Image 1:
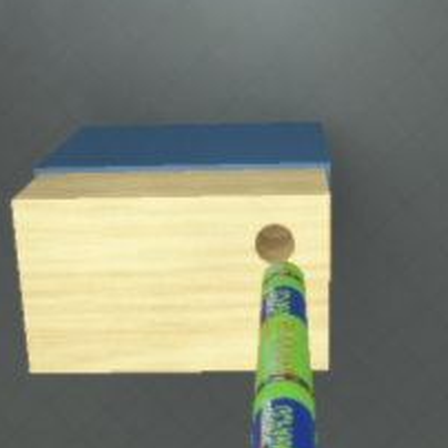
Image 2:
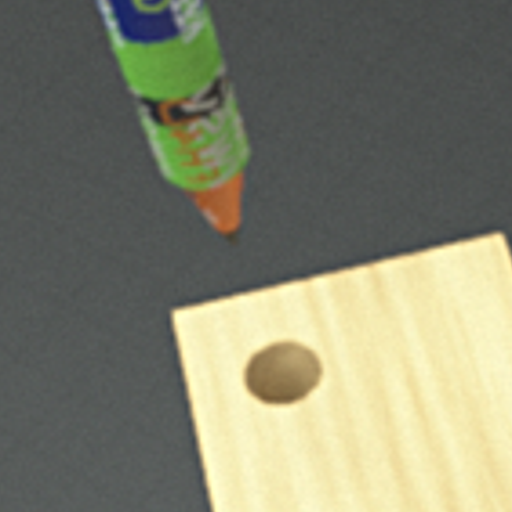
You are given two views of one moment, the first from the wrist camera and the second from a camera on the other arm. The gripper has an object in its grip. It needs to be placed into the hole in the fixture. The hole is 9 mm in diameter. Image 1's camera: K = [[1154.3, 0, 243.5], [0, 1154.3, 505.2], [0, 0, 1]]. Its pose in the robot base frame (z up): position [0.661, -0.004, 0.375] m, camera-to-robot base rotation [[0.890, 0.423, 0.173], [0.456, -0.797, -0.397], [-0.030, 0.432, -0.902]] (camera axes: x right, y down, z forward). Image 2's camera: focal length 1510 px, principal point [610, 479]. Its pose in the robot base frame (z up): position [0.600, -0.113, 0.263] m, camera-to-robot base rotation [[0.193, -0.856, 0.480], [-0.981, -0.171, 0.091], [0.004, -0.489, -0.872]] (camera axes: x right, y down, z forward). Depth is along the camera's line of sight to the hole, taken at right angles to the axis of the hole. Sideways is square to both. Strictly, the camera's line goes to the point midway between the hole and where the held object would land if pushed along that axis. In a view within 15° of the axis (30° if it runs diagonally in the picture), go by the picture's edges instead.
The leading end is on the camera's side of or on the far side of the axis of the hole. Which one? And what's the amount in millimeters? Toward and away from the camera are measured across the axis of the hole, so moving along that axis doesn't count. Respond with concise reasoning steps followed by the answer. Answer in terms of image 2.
Image 2: leading end at [234, 242], hole at [283, 371]
Image 1: leading end at [283, 265], hole at [274, 244]
Let g be the gap along the axis, d the offset away from image 2's camera, and s the offset to the right in image 2
s ≈ -0.6 mm
In image 2 it looks 14.3 mm out along the axis: 0.58 g + 0.82 d = 14.3
In image 1 it looks 1.9 mm across the axis (right is positive): 0.99 d + 0.11 s = 1.9
Solving: g = 21.8 mm, d = 2.0 mm
Answer: 2.0 mm to the far side

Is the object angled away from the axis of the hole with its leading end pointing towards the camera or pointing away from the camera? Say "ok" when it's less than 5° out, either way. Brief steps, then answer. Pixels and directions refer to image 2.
If it were straight, the object would be seen about 40° from end-on
It's seen about 40° from end-on
Its back end leans 40 - 40 = 0°
Answer: ok

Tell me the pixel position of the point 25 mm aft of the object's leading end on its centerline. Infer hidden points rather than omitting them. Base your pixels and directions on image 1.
[283, 297]

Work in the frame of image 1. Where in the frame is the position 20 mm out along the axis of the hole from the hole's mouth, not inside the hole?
[274, 266]

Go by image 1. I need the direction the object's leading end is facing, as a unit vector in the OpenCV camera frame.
[0.03, -0.43, 0.90]

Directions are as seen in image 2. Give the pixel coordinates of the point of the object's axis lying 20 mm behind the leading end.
[187, 108]

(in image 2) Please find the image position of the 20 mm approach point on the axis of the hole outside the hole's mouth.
[247, 267]

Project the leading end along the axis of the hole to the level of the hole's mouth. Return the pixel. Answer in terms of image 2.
[274, 360]

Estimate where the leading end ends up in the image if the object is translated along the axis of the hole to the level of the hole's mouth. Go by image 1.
[283, 241]
